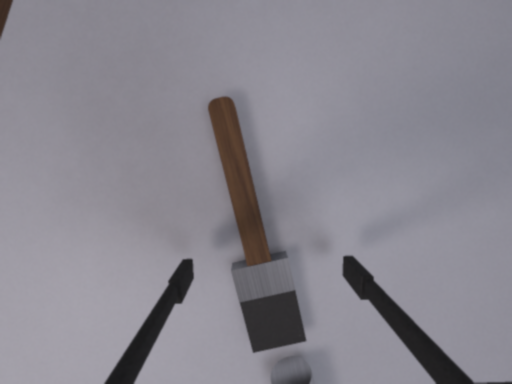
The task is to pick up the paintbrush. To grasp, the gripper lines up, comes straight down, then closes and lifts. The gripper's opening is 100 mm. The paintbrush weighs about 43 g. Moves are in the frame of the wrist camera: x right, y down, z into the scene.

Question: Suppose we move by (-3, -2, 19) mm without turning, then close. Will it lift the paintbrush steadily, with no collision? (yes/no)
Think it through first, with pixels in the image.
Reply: Open fingertips: (196, 257) and (328, 255)
Their height above the table: 7 mm
Way in: clear.
The fingers overlap it by 6 mm from their tips.
Width at the pads: 39 mm
Once gripped, the pads press on it about 15° from head-on.
Weight: about 43 g
Center of mass: (257, 253), 6 mm horizontally from the middle of where it's gripped
The pads can hold that.
Answer: yes

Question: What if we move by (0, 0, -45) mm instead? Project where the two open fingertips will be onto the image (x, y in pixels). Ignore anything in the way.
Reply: (168, 300) and (376, 295)
